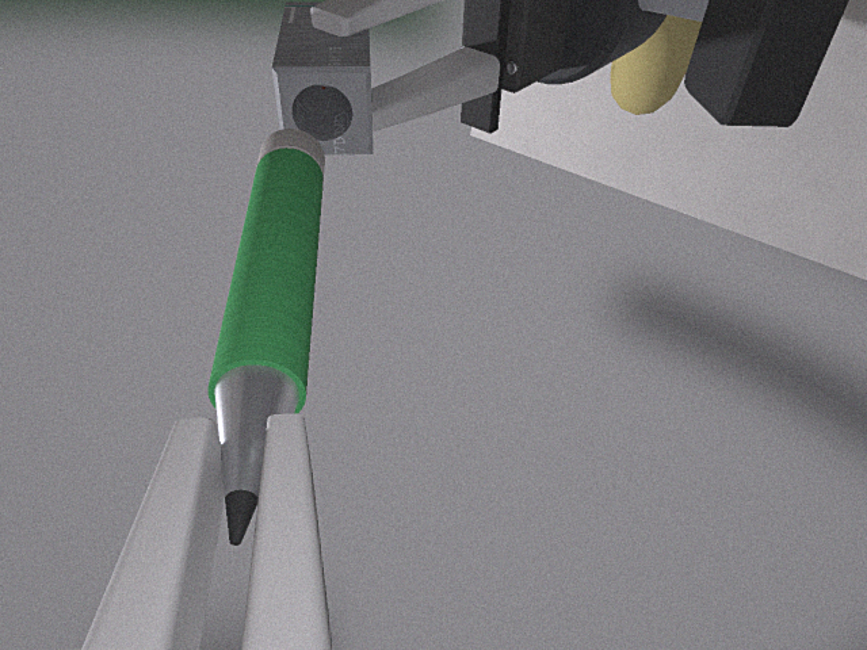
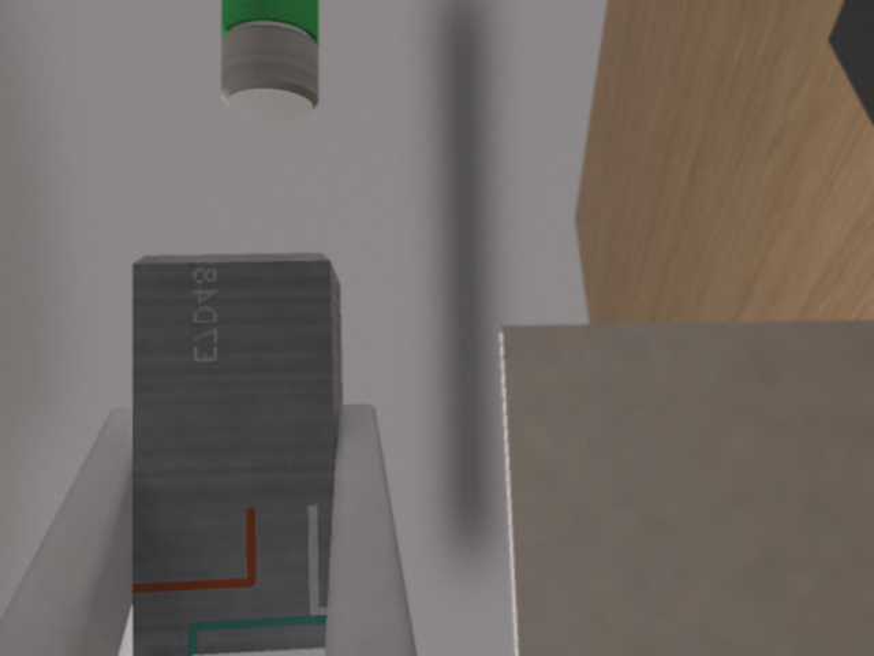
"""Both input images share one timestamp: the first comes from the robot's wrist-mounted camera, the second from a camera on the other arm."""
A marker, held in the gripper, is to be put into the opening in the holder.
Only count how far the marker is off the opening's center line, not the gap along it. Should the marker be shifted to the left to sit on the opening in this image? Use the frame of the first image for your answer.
No
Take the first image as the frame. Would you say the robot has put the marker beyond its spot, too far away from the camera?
No
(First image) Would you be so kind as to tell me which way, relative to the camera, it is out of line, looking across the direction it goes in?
Toward the camera
